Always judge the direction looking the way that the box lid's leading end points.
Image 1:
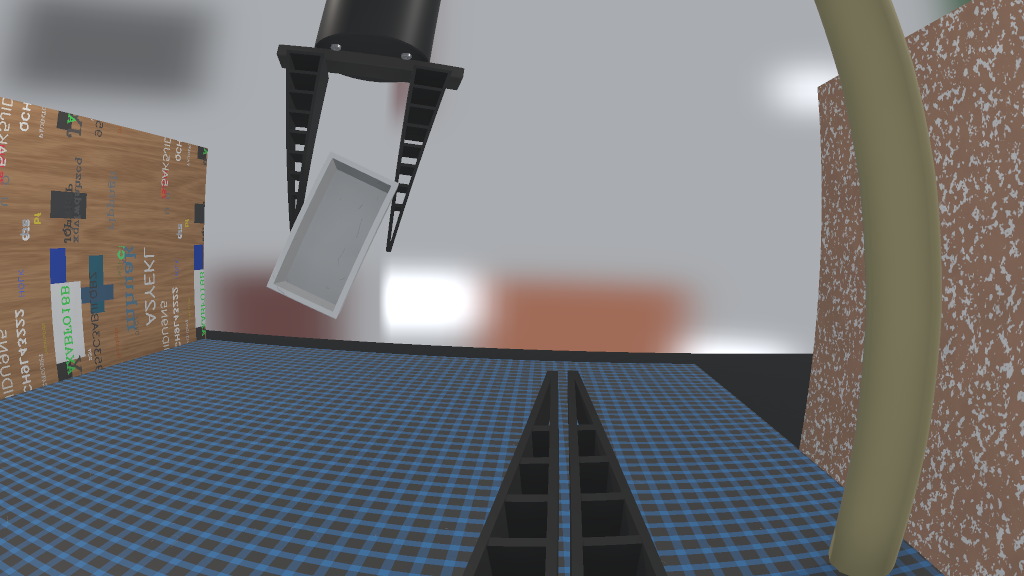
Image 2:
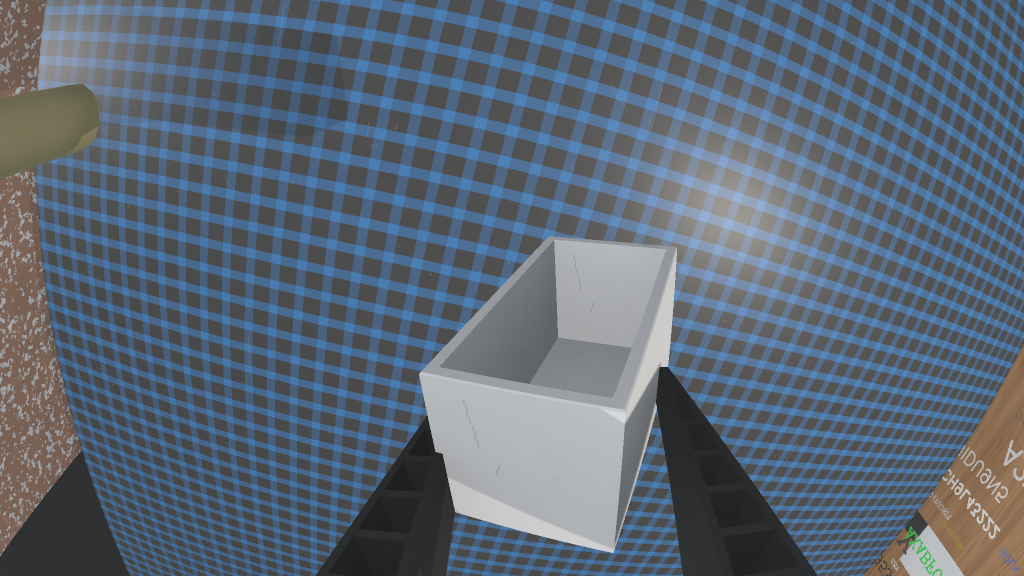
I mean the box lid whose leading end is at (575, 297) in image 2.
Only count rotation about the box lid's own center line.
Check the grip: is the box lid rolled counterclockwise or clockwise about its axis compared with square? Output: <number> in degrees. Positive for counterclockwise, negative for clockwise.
19
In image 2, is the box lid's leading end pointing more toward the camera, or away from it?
toward
